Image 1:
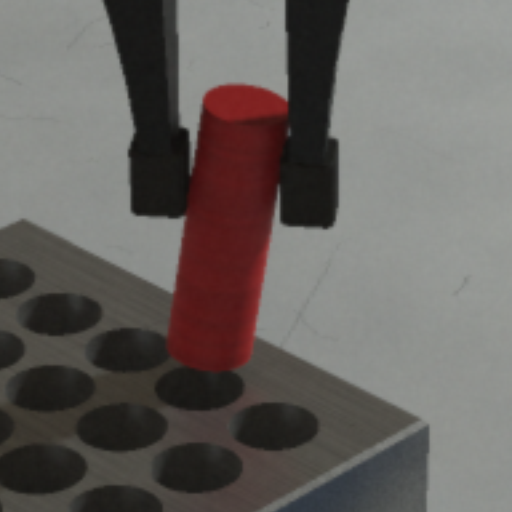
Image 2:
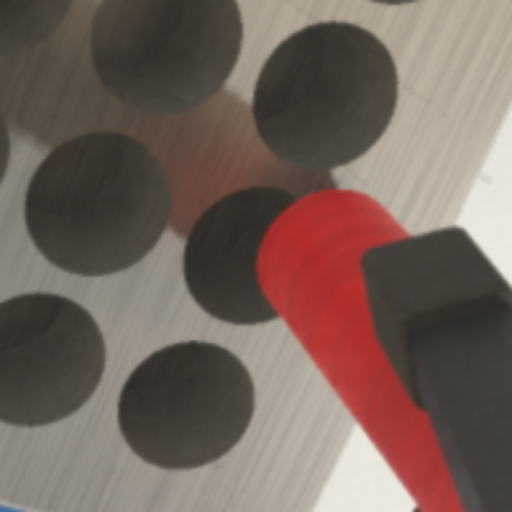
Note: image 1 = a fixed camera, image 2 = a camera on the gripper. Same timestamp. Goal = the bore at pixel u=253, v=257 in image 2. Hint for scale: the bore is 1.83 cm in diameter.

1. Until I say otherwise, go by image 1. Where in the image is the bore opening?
(199, 387)
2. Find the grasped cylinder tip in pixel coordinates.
(208, 348)
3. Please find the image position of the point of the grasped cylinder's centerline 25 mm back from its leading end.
(225, 245)
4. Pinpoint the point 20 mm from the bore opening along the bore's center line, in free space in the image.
(199, 303)
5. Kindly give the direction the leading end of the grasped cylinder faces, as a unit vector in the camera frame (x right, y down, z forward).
[-0.21, 0.88, 0.43]
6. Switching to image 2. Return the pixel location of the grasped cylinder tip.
(327, 255)
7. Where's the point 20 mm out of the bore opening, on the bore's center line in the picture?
(307, 314)
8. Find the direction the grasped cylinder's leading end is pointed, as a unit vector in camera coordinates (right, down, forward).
[-0.18, -0.48, 0.86]
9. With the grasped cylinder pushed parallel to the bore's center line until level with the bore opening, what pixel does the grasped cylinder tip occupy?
(313, 242)
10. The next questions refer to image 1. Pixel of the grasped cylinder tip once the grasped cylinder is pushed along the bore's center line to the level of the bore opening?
(208, 368)
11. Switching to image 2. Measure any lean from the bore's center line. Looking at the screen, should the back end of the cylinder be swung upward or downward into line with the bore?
upward
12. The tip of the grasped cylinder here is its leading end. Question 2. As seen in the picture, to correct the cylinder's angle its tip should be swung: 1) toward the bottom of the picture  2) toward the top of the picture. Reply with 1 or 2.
1
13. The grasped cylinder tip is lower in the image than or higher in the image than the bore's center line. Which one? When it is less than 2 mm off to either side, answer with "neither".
neither
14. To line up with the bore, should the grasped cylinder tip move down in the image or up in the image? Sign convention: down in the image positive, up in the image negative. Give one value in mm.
2
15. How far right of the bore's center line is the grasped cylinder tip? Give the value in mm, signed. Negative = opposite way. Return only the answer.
8
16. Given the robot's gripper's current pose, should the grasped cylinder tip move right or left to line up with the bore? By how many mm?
8 mm left
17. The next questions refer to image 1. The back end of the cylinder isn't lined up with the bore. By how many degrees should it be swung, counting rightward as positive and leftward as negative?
-8°
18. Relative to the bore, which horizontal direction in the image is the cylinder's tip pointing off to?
Left
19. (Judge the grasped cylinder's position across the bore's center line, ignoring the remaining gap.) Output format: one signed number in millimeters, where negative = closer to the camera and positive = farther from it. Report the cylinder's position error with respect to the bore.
8
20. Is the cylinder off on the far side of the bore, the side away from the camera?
Yes
